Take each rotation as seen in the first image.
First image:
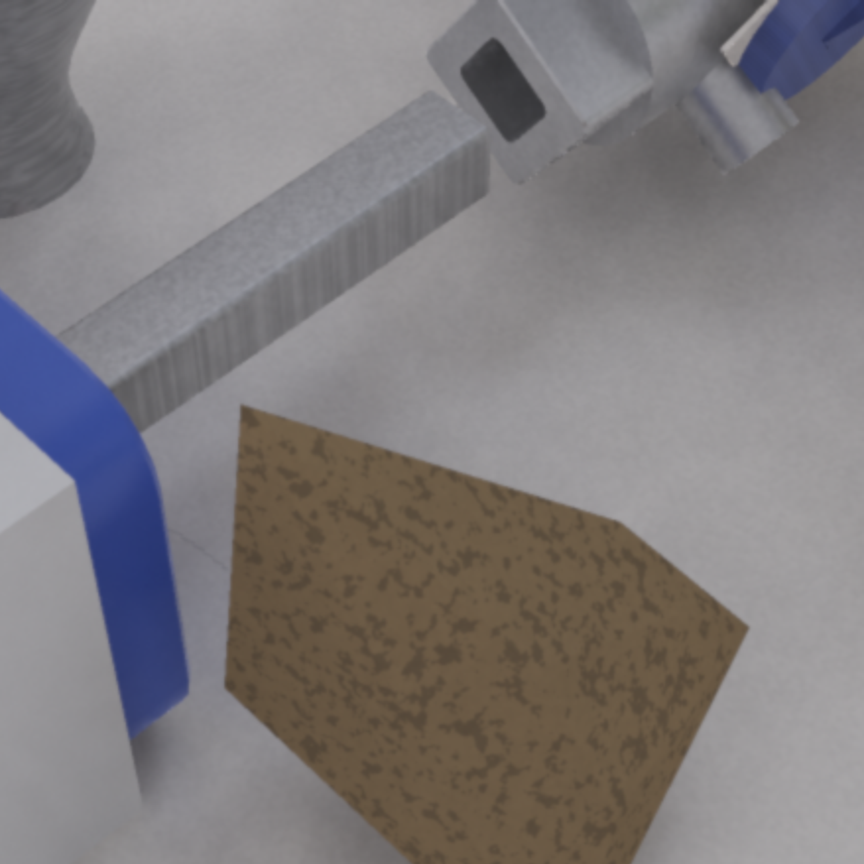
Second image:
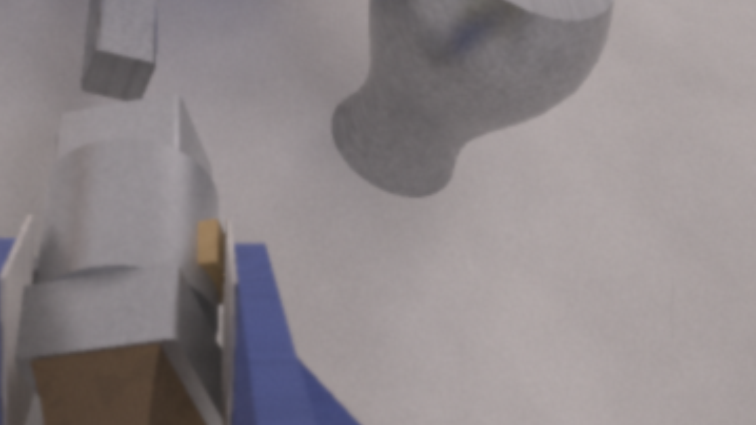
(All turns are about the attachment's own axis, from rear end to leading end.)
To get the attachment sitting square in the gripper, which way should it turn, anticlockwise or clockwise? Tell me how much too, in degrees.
Anticlockwise, 17°
